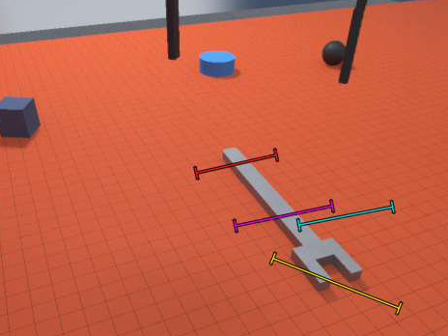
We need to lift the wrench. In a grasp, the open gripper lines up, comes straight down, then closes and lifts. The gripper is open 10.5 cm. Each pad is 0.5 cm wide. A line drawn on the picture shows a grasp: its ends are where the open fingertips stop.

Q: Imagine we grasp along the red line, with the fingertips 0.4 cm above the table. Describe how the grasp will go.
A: It swings in the fingers, since they grip too far from its center of mass.
